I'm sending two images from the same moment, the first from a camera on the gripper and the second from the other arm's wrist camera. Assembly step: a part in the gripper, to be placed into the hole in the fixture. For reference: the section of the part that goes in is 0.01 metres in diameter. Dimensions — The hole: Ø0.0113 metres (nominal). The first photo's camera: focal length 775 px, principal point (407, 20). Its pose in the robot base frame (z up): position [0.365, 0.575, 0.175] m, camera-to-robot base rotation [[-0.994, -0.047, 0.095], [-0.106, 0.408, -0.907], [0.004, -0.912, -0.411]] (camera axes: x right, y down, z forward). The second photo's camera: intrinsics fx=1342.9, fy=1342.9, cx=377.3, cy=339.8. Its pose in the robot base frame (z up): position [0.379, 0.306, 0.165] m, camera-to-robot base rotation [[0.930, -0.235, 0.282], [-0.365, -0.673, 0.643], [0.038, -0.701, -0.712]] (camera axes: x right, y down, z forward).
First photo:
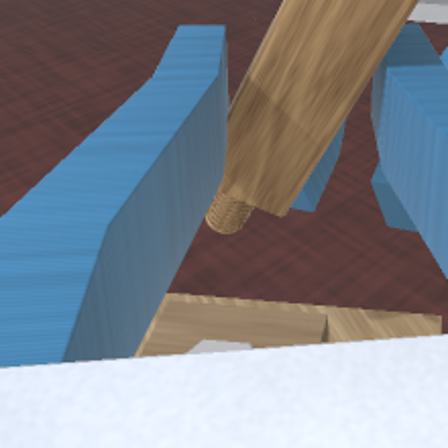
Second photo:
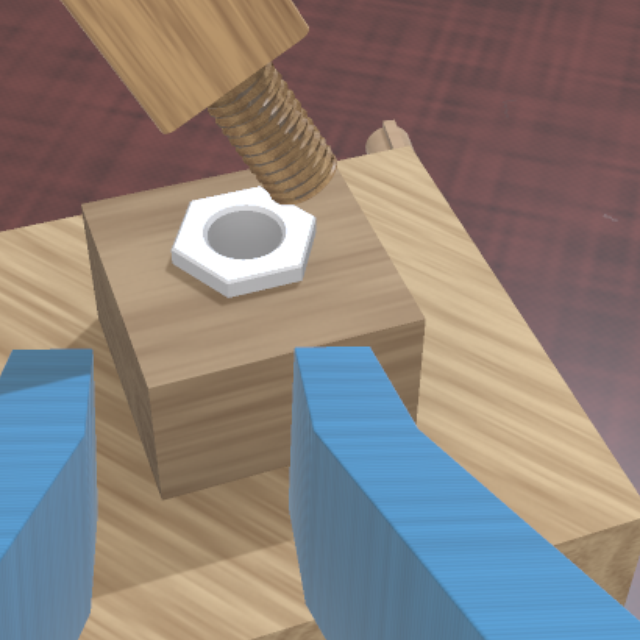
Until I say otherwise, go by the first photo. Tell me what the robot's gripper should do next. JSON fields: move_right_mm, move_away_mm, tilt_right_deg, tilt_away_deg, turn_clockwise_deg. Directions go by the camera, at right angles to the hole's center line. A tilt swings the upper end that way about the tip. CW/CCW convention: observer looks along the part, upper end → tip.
{"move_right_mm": -7.0, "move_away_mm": -21.0, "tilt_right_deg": -20, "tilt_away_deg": 23, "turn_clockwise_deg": 0}

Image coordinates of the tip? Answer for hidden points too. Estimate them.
(224, 216)

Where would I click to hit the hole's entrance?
(212, 374)

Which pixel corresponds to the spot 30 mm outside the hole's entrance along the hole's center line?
(198, 270)

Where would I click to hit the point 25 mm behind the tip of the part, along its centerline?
(259, 154)

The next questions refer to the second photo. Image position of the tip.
(305, 179)

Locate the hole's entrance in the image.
(244, 231)

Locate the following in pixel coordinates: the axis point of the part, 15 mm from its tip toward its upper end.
(242, 91)

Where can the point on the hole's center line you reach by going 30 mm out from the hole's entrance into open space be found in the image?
(237, 63)

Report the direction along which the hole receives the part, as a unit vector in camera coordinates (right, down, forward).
[-0.04, 0.70, 0.71]

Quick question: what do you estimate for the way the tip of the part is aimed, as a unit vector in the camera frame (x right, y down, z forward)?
[0.46, 0.63, 0.62]

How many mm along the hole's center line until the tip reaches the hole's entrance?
26.2 mm

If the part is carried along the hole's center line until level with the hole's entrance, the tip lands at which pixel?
(305, 325)

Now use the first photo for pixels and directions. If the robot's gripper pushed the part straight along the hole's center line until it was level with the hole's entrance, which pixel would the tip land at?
(234, 301)

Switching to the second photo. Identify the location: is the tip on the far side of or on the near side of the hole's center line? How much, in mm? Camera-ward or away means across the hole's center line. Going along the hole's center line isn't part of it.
Near side, 20.4 mm

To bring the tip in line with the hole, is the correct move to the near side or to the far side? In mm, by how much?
Far side, 20.4 mm
